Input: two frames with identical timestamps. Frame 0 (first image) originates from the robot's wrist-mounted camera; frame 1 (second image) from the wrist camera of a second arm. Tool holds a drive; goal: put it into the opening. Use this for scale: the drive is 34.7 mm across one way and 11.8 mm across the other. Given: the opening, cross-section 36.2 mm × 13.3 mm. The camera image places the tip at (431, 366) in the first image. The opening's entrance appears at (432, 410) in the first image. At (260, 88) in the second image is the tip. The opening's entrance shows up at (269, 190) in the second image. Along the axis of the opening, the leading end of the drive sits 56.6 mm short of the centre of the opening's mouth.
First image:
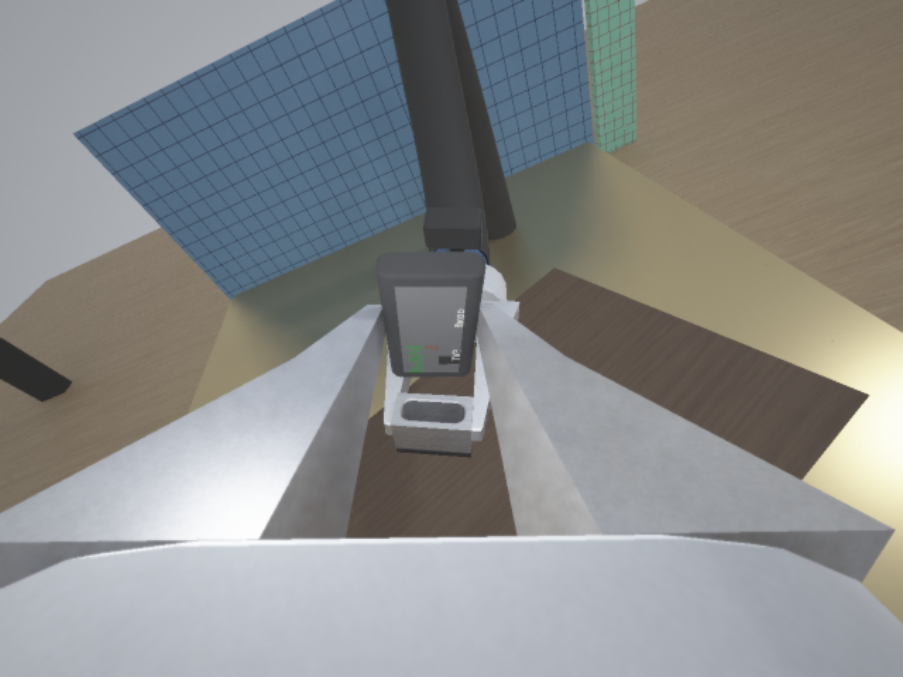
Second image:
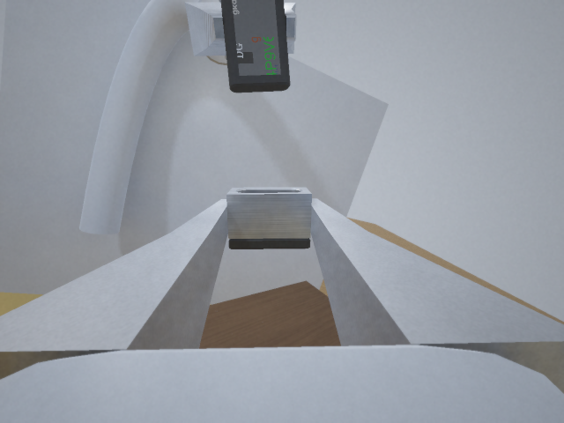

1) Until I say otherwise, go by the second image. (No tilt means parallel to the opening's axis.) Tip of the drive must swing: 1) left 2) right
1
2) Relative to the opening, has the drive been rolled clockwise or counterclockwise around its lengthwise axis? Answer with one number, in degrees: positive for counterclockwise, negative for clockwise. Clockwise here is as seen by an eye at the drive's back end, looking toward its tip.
+7
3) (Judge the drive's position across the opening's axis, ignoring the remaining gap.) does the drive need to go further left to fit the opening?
no
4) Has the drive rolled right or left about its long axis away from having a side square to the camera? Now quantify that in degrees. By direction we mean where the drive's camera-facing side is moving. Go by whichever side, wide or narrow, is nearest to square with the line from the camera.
6° right
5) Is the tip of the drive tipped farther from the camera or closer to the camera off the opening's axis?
closer
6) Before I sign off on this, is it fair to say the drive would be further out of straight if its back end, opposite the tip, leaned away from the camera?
Yes
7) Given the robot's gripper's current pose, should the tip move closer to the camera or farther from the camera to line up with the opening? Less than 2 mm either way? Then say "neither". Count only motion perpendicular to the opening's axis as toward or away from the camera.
closer
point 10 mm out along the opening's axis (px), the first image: (431, 400)
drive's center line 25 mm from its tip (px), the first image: (431, 332)
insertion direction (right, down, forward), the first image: [0.05, 0.71, 0.70]
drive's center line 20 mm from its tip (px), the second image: (257, 52)
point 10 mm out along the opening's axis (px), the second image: (269, 172)
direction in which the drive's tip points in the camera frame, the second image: [0.09, 0.99, 0.10]
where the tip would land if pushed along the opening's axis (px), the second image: (261, 186)
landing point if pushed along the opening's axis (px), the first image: (438, 433)
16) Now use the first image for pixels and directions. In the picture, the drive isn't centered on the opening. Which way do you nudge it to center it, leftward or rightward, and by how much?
Leftward, 1.6 mm
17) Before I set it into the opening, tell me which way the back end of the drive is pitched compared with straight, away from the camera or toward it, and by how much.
Toward the camera by 9°
